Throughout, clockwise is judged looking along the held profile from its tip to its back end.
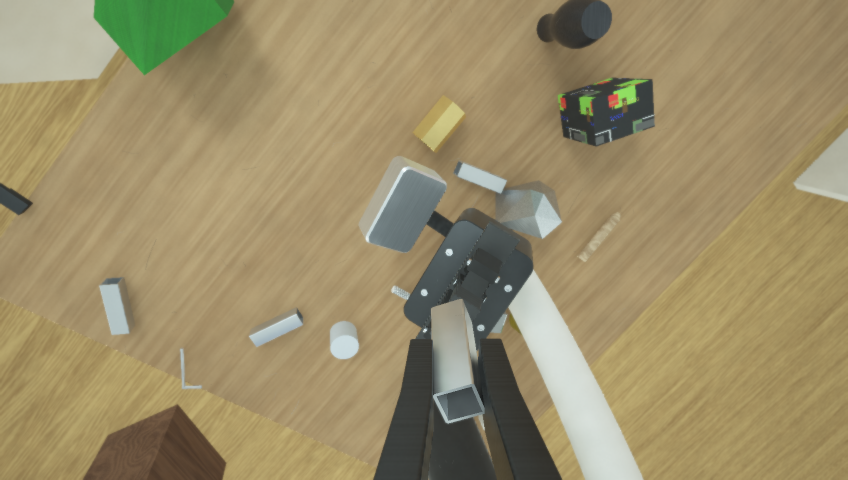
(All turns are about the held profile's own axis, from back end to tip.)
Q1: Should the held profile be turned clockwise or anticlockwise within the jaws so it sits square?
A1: Anticlockwise
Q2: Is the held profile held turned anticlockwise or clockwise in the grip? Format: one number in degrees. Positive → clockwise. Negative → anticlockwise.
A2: 20
